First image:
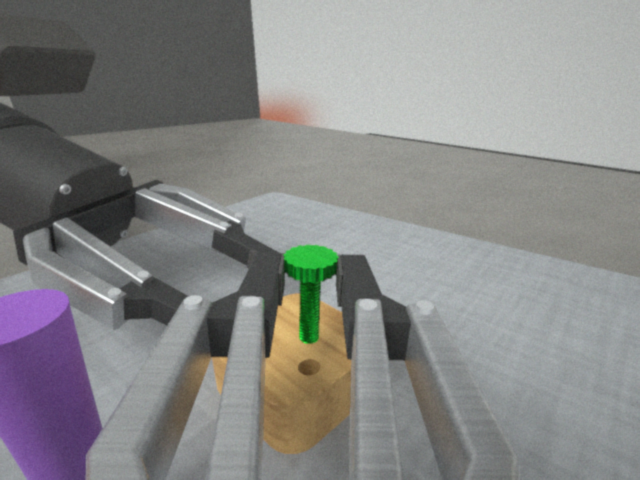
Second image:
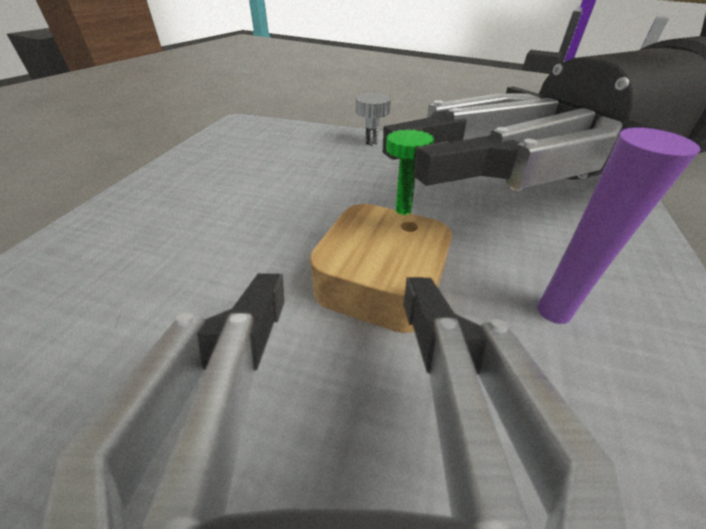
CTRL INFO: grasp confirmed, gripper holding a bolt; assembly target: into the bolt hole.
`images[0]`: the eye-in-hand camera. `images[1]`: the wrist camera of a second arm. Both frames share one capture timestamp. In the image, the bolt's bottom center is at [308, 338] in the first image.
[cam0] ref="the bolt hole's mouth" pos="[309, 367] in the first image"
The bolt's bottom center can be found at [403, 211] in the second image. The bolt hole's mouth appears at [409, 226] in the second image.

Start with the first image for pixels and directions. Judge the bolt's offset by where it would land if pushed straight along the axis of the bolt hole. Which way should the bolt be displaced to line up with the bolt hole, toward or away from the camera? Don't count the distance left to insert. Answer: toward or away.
toward
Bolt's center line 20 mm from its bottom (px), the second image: [407, 172]
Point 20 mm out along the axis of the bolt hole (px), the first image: [307, 324]

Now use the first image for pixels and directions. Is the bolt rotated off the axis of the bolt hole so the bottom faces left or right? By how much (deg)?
3.1 degrees left

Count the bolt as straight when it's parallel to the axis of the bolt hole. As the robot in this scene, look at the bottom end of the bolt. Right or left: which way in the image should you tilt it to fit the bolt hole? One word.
right

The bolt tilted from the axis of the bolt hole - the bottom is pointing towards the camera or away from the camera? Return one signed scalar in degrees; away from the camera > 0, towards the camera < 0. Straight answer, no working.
+0.2
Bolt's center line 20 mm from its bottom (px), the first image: [310, 293]
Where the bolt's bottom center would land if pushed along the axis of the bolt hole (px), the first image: [309, 359]

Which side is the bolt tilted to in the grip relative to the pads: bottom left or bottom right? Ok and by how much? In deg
0.0 degrees
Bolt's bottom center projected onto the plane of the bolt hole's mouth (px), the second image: [401, 228]
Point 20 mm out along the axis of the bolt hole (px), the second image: [414, 191]
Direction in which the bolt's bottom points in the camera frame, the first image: [-0.03, 0.91, 0.40]
